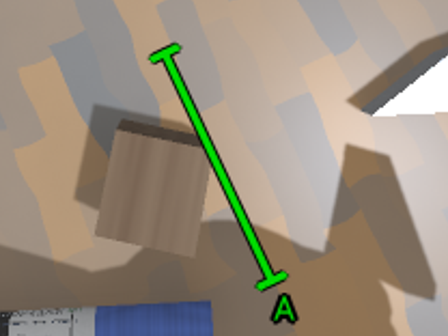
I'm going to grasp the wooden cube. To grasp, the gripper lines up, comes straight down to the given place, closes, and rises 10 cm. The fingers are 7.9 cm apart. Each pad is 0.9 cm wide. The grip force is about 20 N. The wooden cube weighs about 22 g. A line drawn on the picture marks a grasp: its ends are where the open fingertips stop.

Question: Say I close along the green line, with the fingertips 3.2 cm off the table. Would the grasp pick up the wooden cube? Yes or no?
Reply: No
